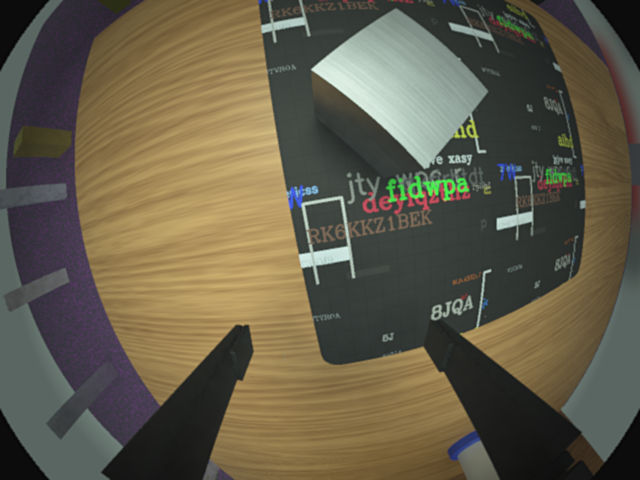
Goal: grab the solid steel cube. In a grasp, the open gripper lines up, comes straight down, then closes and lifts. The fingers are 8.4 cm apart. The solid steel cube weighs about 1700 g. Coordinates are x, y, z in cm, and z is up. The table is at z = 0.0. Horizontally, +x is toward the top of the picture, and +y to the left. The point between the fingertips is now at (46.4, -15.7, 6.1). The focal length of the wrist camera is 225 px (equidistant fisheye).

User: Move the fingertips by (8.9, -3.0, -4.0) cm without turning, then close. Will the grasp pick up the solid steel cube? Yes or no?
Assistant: No

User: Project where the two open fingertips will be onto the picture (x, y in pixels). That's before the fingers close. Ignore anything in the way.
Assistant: (315, 150) and (452, 160)

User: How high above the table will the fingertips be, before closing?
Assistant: 2.1 cm
